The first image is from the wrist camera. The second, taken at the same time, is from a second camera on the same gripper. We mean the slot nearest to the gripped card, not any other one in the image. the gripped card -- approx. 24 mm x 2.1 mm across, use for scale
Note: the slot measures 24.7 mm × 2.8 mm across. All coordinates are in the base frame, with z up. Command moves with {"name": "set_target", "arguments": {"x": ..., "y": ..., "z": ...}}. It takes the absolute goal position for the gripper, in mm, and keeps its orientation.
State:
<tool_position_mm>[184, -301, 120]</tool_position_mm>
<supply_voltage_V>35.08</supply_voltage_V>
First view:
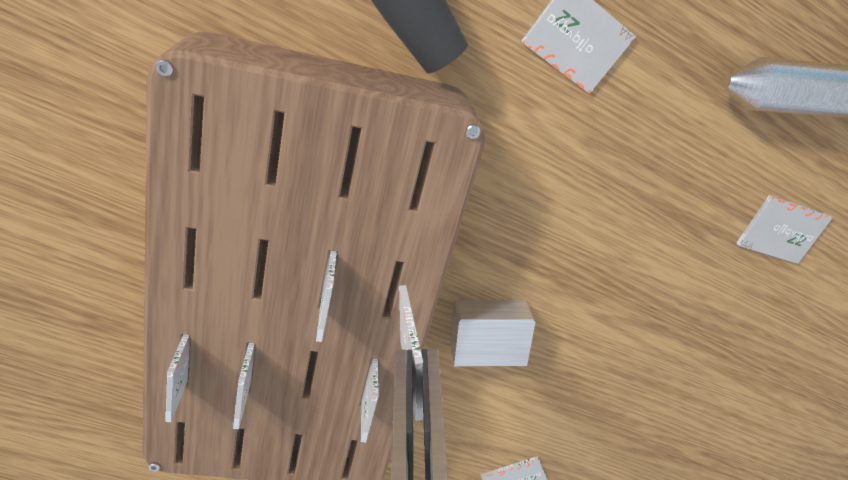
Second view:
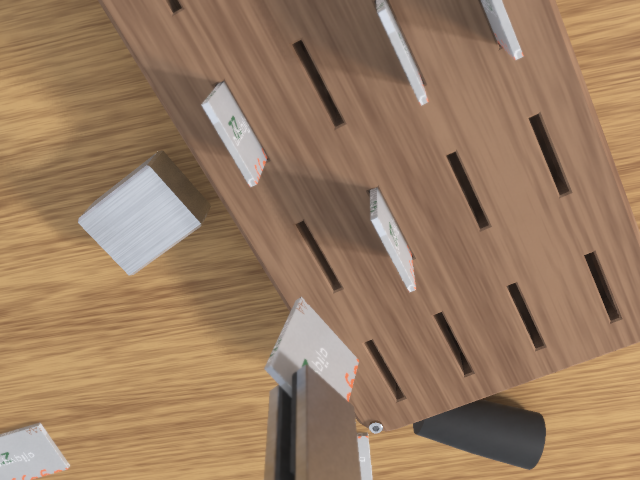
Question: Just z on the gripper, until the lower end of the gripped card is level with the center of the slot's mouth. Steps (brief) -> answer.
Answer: Now at [184, -301, 120]
Move by [0, 0, -26]
x: 184 + 0 = 184
y: -301 + 0 = -301
z: 120 - 26 = 94
Answer: {"name": "set_target", "arguments": {"x": 184, "y": -301, "z": 94}}
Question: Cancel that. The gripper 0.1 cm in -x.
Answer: {"name": "set_target", "arguments": {"x": 183, "y": -301, "z": 120}}
